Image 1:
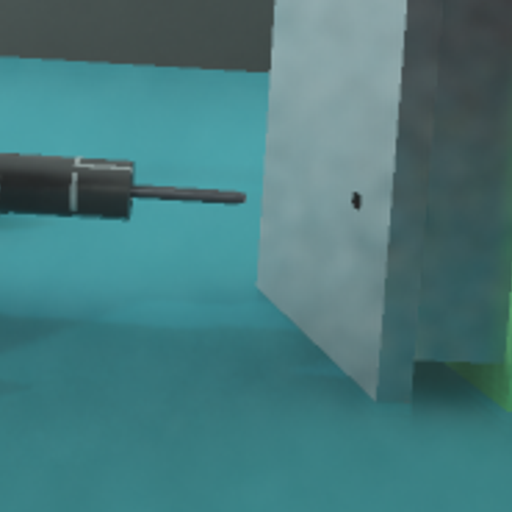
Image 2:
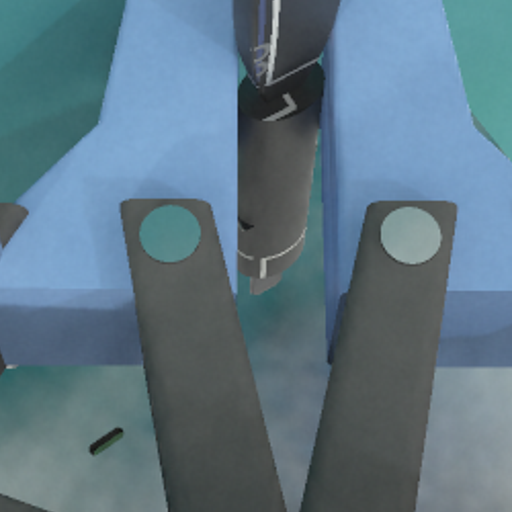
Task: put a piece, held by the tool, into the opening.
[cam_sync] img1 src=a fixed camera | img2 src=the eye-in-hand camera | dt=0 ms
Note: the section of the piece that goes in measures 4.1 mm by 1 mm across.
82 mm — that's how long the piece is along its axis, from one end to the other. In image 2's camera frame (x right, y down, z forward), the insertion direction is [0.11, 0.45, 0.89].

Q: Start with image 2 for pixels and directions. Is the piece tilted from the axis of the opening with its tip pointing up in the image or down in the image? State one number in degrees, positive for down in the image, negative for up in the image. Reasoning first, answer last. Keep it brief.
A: Tip at [265, 287]
50 mm back along its center line: [281, 85]
If it were straight, that would be at [203, 132]
The difference has a component of 46.0 px up in the image
At about 10.59 px/mm, that's 46.0 / 10.59 = 4.3 mm
Its tail end leans asin(4.3 / 50) = 5° that way, so its tip points down in the image
Final answer: +5
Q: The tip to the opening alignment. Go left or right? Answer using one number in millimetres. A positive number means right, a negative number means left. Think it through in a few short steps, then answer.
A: Tip at [265, 287], opening at [106, 441]
Gap along the axis ≈ 6.8 mm
Pushed straight in, it lands at [271, 302]
Its miss has a component of 162.6 px right
Scale that way ≈ 8.28 px/mm
Offset = 162.6 / 8.28 = 19.6 mm
Final answer: -19.6
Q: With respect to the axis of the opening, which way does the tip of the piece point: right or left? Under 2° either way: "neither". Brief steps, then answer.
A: Tip at [265, 287]
50 mm back along its center line: [281, 85]
If it were straight, that would be at [203, 132]
The difference has a component of 77.0 px right
At about 11.34 px/mm, that's 77.0 / 11.34 = 6.8 mm
Its tail end leans asin(6.8 / 50) = 8° that way, so its tip points left
Final answer: Left
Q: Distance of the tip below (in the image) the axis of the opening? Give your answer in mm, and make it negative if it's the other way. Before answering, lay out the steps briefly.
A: Tip at [265, 287], opening at [106, 441]
Gap along the axis ≈ 6.8 mm
Pushed straight in, it lands at [271, 302]
Its miss has a component of 134.4 px up in the image
Scale that way ≈ 8.44 px/mm
Offset = 134.4 / 8.44 = 15.9 mm
Final answer: -15.9
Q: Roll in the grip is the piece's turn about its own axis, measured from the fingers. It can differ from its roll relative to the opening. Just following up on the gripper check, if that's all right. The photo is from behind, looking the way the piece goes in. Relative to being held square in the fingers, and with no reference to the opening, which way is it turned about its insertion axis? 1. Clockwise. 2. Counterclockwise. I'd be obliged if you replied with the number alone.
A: 2
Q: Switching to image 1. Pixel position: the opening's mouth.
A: [356, 200]
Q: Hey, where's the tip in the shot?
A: [245, 198]
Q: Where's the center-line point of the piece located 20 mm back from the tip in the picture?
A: [51, 185]
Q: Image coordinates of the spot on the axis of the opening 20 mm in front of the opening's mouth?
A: [143, 190]
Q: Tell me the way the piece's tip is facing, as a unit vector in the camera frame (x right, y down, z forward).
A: [1.00, 0.07, -0.04]
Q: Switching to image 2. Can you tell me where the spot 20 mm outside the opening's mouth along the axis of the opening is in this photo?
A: [67, 407]
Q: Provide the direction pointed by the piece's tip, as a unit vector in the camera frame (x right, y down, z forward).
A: [-0.02, 0.53, 0.85]
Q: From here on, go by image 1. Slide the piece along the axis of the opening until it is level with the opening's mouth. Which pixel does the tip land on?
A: [311, 201]
